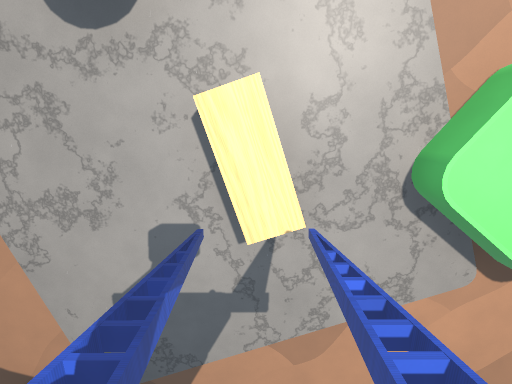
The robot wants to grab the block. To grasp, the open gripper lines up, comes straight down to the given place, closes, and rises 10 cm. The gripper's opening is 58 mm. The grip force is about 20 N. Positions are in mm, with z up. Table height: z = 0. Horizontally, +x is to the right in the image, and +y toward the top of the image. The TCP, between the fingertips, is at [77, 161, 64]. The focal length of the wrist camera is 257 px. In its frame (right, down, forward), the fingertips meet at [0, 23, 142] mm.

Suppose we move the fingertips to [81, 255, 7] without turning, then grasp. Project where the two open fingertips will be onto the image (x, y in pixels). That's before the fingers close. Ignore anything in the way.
[219, 69] and [305, 69]

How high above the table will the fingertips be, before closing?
7 mm

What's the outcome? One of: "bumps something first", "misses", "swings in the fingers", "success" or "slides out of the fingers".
misses
